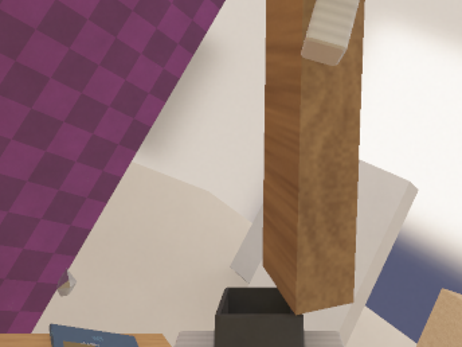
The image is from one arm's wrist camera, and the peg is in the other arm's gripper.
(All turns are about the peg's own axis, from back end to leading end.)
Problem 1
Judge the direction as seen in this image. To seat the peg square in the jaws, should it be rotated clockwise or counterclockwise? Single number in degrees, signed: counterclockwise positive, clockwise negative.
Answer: -19
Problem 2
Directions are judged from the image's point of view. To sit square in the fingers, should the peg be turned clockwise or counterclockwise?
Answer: clockwise
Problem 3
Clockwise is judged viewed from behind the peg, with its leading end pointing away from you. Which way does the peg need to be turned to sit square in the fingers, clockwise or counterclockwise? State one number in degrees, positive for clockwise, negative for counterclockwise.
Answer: 19
